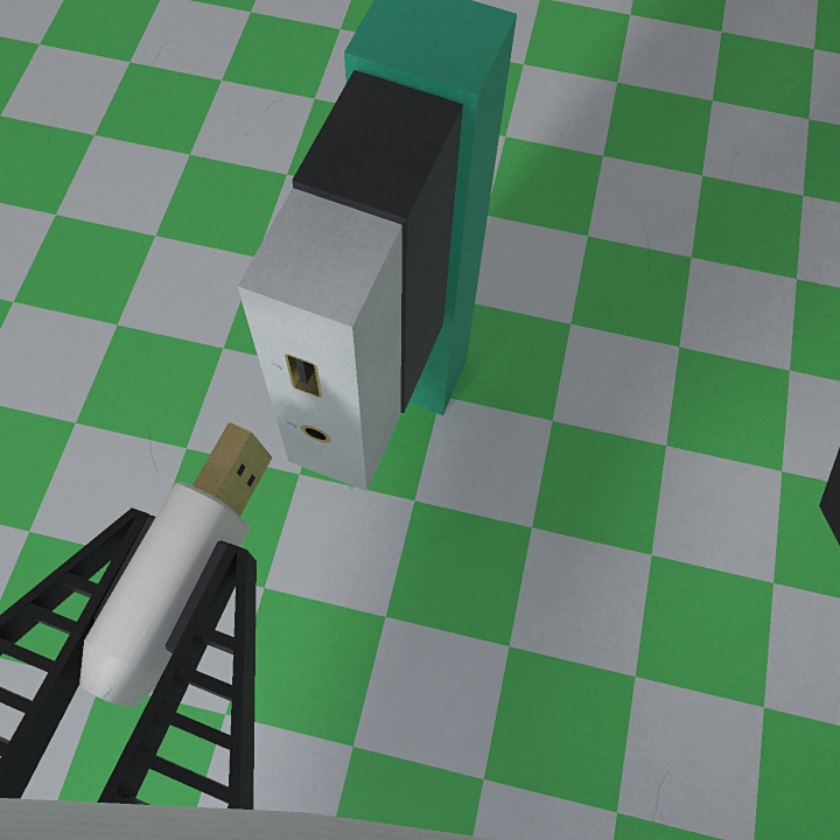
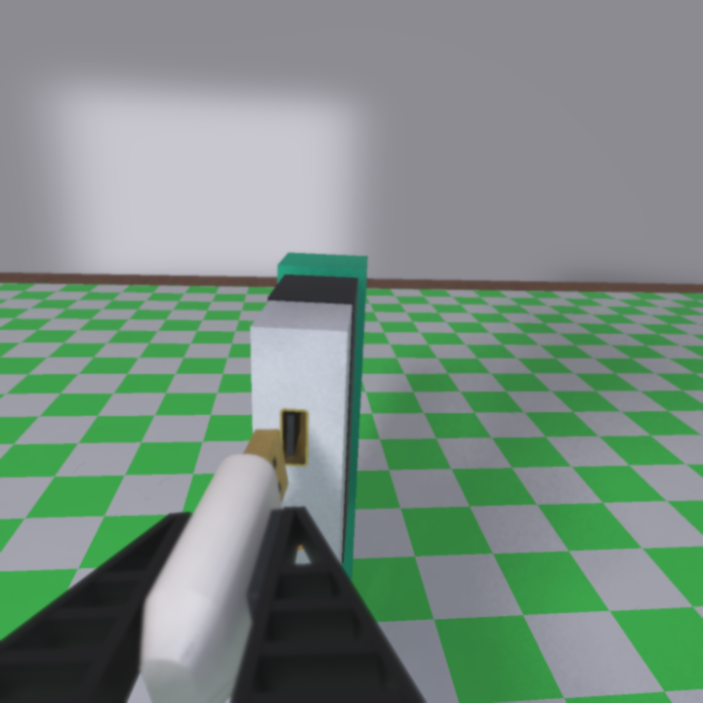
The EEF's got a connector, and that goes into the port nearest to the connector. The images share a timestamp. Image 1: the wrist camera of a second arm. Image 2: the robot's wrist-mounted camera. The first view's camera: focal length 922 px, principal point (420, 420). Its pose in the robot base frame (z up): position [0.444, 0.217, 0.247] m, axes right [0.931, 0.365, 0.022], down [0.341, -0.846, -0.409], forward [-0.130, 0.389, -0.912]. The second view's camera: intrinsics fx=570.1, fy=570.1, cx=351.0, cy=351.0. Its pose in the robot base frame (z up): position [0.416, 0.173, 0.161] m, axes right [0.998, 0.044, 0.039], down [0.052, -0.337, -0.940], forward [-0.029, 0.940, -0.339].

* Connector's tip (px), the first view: (251, 439)
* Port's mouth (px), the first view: (304, 376)
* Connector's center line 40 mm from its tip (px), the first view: (123, 667)
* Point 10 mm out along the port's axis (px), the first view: (279, 424)
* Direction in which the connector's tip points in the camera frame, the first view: [0.43, -0.85, 0.29]
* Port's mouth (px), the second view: (294, 438)
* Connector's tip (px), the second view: (272, 456)
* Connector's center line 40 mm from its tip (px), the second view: (189, 656)
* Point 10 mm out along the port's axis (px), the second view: (287, 462)
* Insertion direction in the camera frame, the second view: [0.04, -0.34, 0.94]
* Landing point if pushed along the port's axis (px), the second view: (285, 417)
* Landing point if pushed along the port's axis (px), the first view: (292, 360)
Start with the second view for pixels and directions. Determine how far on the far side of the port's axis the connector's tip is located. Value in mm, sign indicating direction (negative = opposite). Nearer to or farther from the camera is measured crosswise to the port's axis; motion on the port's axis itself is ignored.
-4.1
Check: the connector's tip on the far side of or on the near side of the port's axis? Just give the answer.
Near side
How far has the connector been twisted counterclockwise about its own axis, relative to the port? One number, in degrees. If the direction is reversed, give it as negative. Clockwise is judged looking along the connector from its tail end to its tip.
7
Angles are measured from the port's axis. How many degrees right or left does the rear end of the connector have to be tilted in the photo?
2° right.
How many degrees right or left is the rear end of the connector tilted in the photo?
2° left.
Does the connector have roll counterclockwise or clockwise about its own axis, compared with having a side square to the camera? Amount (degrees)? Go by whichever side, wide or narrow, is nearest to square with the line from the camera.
Counterclockwise, 27°
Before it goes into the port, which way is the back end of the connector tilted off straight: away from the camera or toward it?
The back end is tilted 6° away from the camera.
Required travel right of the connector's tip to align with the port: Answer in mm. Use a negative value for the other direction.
3.0
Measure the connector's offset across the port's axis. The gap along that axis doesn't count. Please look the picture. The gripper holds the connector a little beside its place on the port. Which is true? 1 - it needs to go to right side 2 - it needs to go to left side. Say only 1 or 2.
1
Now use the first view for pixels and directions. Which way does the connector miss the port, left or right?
left
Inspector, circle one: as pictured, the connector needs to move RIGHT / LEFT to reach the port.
Right
